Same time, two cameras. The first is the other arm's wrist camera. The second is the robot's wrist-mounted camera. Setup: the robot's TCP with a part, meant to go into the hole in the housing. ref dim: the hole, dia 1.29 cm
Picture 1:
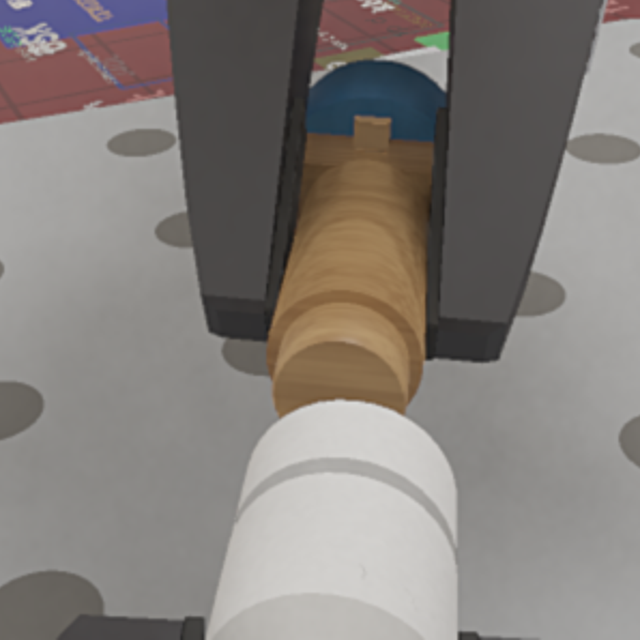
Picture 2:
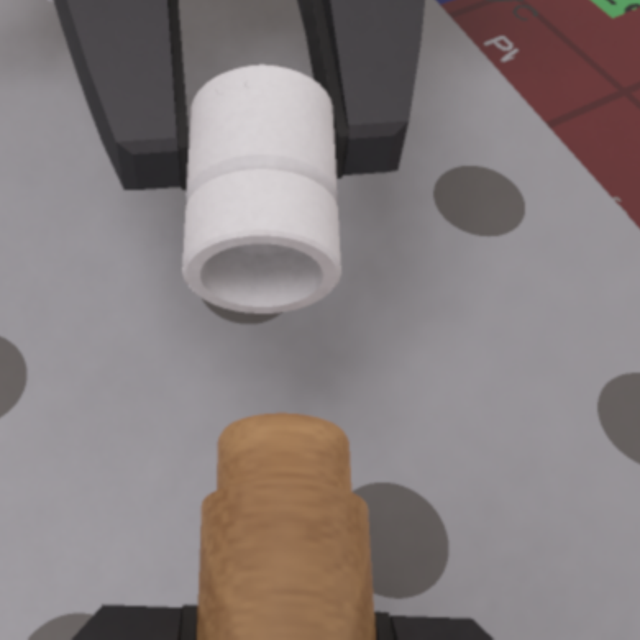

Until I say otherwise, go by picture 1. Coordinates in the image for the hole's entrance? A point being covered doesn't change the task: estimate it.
(350, 490)

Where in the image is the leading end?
(338, 399)

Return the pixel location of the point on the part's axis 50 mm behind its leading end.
(369, 190)

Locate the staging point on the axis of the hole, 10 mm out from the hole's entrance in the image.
(358, 420)

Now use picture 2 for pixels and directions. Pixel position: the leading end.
(283, 438)

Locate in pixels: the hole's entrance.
(261, 276)

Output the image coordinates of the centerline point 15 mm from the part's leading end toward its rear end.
(285, 600)

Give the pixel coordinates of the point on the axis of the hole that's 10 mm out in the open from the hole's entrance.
(261, 363)

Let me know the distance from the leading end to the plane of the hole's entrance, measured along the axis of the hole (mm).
16.8 mm

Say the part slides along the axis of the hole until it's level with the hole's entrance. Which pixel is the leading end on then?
(281, 288)

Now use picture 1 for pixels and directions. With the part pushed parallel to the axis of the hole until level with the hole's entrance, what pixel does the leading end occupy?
(322, 511)

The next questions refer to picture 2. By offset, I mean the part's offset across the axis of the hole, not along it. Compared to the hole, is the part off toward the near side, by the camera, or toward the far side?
Toward the far side, 2.4 mm.

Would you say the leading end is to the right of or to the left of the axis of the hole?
Right

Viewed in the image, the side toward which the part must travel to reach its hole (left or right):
Left
